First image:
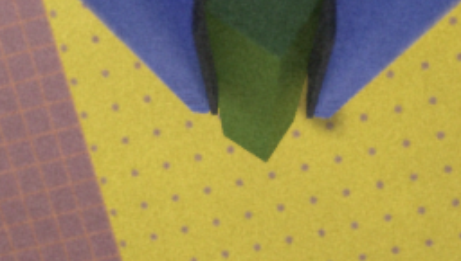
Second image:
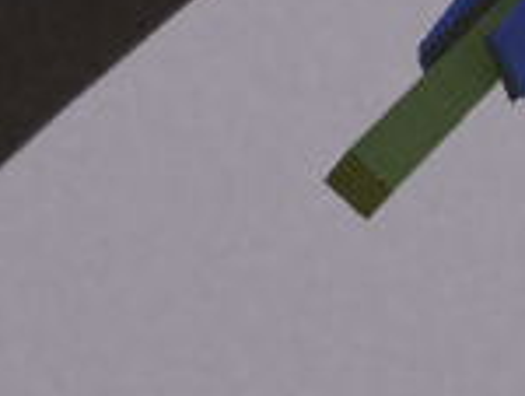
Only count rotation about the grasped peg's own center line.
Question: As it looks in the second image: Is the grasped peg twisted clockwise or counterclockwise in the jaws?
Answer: Counterclockwise
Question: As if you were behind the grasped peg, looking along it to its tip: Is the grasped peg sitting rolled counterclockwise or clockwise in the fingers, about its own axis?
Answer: Clockwise
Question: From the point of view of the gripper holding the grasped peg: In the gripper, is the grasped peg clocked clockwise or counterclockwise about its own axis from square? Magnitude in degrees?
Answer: Clockwise, 32°
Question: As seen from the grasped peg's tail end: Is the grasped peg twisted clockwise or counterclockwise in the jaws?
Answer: Clockwise
